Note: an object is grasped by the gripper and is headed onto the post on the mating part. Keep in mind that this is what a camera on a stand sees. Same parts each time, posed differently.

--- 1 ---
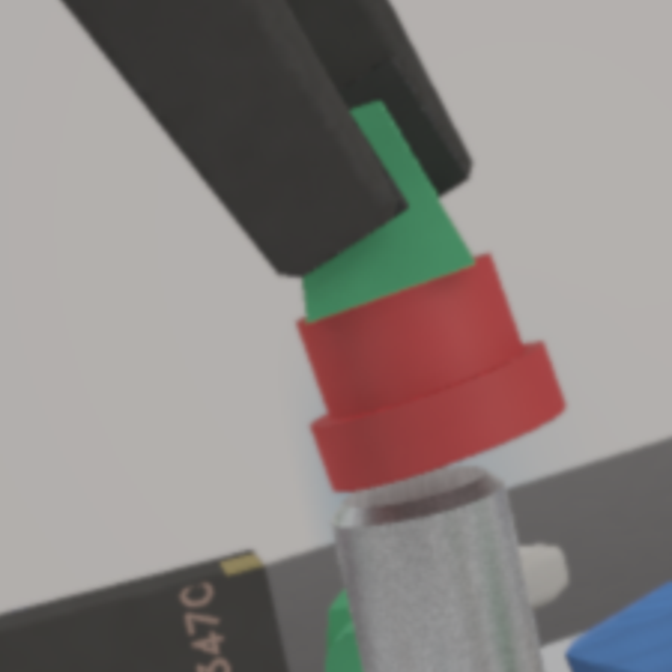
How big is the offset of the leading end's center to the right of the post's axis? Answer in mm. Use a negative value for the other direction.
5.5

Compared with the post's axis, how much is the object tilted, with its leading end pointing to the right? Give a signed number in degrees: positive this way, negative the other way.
7

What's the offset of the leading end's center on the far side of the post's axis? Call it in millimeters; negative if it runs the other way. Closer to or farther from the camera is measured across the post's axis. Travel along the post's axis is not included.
-3.1

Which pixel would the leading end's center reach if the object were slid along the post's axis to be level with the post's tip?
(457, 481)

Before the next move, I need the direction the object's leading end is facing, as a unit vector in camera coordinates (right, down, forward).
[0.33, 0.94, 0.04]

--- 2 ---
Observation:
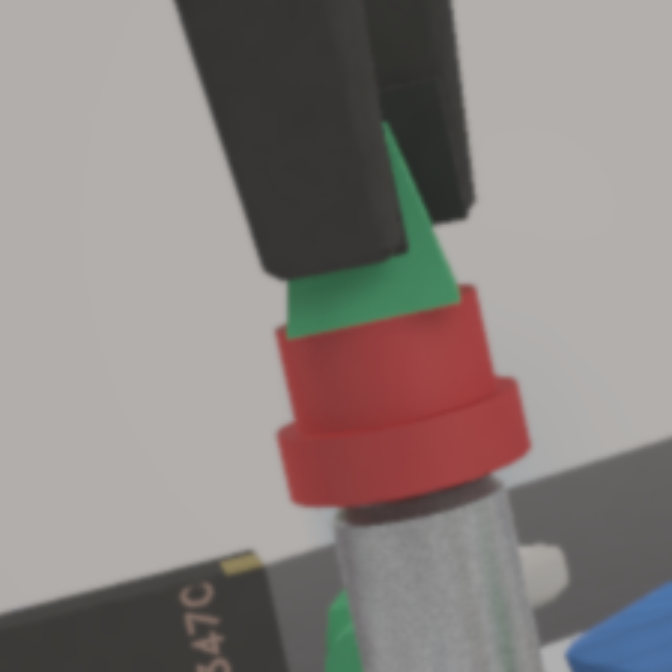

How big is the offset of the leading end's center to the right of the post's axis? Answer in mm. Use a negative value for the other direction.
0.0

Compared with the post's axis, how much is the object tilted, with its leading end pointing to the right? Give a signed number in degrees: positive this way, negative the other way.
0

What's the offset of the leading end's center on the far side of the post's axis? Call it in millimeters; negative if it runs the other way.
0.0

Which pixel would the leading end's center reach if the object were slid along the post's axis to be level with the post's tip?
(414, 486)

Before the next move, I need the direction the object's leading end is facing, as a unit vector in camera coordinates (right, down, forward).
[0.21, 0.97, 0.09]

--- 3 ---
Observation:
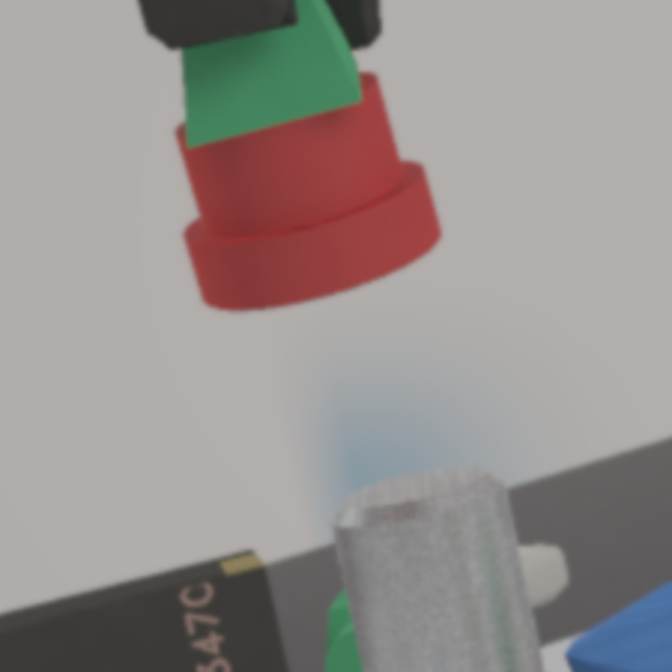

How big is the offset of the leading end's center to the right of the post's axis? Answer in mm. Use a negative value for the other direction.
-5.4

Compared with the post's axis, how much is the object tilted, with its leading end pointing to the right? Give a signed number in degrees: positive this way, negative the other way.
3

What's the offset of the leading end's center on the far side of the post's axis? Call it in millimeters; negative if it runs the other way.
0.7

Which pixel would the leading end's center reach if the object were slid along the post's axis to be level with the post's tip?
(372, 494)

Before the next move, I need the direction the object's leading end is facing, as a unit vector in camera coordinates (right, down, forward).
[0.25, 0.94, 0.25]

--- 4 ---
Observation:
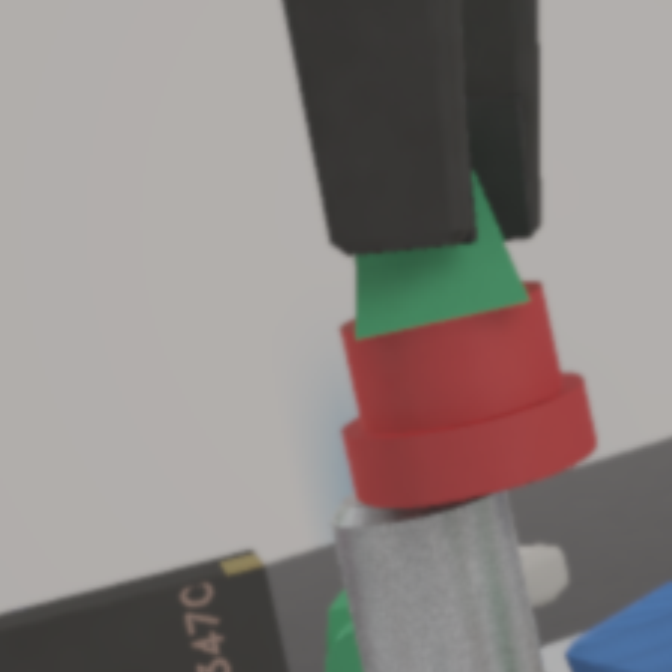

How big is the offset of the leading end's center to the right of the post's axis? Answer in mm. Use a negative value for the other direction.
8.4

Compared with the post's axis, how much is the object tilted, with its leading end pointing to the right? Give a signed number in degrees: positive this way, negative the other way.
0

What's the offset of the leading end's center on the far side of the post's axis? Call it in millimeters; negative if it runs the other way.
-1.8

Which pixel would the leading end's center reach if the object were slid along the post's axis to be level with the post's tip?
(478, 474)

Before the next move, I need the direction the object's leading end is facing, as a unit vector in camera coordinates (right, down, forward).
[0.21, 0.97, 0.11]

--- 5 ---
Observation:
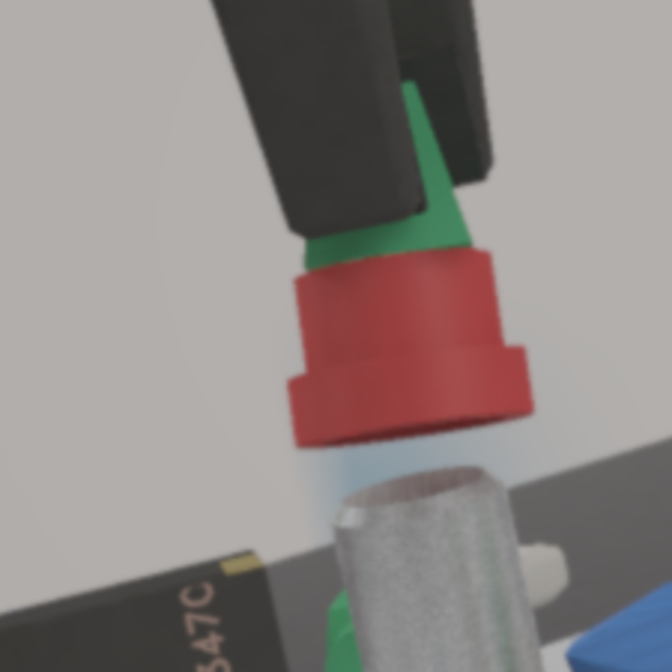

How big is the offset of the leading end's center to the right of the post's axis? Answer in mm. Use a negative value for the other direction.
1.7

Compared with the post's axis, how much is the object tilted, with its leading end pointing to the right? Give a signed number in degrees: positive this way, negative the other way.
-4

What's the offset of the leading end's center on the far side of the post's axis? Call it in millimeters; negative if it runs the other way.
5.9

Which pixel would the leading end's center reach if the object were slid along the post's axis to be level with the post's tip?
(425, 475)

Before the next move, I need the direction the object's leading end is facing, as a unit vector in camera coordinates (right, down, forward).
[0.14, 0.98, -0.14]
